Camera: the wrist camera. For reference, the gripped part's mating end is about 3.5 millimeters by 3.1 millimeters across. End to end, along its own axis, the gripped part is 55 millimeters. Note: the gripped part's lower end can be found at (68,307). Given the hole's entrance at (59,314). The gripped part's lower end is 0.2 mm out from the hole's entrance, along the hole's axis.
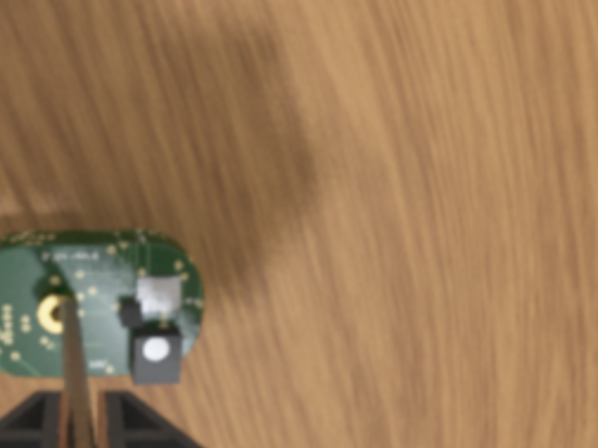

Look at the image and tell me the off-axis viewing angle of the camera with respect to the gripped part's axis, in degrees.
27

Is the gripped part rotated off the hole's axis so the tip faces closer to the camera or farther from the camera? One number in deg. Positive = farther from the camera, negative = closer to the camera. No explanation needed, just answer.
-1

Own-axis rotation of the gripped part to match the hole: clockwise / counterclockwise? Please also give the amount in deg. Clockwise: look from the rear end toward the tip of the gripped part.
Unclear from this view: probably between 8° clockwise and 24° counterclockwise. A closer look or another angle would help.

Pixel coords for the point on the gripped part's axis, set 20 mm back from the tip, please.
(74,366)

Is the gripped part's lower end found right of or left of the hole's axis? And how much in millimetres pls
1.7 mm right

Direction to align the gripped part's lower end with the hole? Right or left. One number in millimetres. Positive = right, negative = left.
-1.7

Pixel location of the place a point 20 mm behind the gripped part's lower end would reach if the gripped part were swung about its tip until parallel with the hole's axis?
(73,364)

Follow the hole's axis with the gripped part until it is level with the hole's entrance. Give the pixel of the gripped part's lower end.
(68,306)

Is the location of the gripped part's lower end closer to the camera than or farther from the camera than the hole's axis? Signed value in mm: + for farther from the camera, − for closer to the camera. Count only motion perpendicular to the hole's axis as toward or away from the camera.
-1.3

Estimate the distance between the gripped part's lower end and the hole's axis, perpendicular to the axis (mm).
2.2
